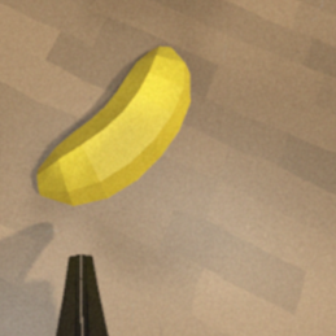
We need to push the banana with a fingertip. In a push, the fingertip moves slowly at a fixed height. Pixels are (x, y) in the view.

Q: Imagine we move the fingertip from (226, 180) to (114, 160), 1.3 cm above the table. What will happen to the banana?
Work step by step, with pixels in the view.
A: In the view, it goes mostly left.
The center of mass is at (126, 127).
The push's line passes below the center of mass.
Pushing left, below the center of mass, turns it clockwise.
Answer: It slides, and turns clockwise by about 25° (seen from above).
